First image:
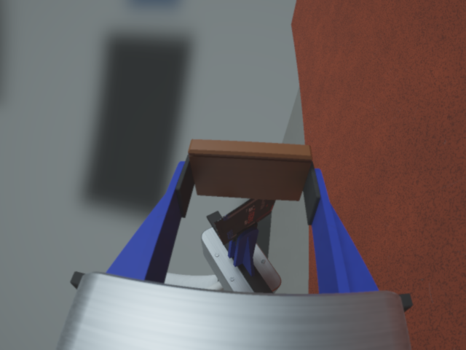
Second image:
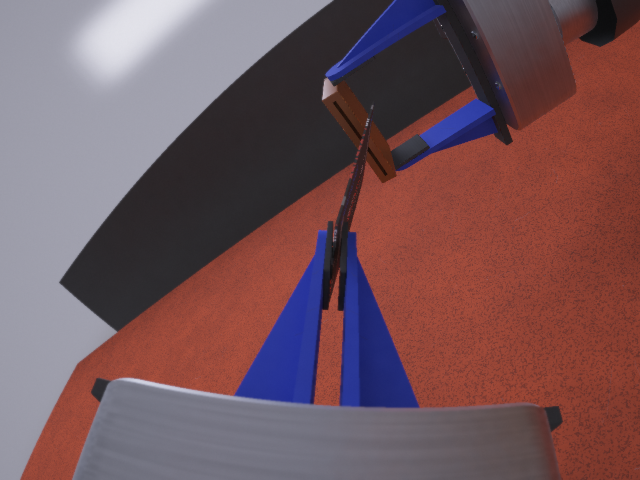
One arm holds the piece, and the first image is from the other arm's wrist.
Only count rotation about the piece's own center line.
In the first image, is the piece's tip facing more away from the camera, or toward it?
Toward
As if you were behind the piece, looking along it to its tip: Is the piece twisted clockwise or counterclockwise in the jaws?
Clockwise
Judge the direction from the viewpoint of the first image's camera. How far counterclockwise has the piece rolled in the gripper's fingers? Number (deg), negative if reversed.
2.4
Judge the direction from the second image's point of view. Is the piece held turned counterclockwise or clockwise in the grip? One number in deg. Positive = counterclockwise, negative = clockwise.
-2.4
